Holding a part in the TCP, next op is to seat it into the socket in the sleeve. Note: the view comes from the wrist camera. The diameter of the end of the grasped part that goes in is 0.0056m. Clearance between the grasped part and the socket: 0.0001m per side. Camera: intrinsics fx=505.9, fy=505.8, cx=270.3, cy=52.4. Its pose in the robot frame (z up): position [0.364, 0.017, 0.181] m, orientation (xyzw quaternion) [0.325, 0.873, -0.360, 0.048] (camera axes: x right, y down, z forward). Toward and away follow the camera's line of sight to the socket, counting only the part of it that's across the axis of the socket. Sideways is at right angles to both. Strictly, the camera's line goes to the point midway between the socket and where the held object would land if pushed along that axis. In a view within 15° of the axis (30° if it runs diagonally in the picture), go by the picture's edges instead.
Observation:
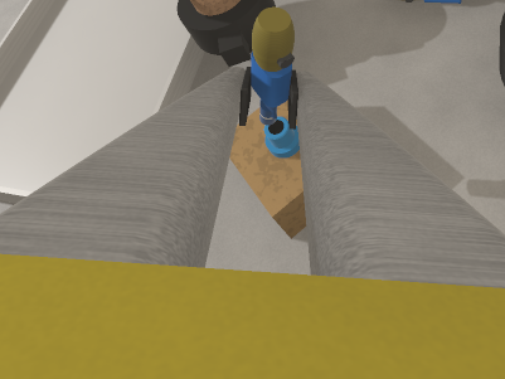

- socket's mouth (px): (276, 127)
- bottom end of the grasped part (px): (267, 118)
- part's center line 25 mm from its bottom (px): (270, 75)
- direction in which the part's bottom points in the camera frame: [-0.04, 0.61, 0.79]
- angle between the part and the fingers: 50.1°
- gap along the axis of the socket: 9 mm
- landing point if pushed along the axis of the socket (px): (276, 131)
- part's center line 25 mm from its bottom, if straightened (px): (241, 76)
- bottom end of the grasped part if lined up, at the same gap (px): (267, 114)
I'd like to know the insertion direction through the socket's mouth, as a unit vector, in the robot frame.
[0.00, 0.00, -1.00]
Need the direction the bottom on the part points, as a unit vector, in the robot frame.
[0.28, -0.22, -0.94]
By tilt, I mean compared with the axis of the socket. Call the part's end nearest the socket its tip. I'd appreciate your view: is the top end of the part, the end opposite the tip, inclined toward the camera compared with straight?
Yes
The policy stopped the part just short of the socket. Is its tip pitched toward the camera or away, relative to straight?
Its tip is pitched away from the camera.
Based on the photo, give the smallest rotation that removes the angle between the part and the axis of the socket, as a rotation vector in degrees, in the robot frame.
[13, 16, 0]
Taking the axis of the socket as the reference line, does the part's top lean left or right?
right
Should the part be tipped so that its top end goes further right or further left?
left
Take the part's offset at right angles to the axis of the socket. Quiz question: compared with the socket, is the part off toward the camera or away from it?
Toward it
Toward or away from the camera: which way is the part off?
Toward the camera
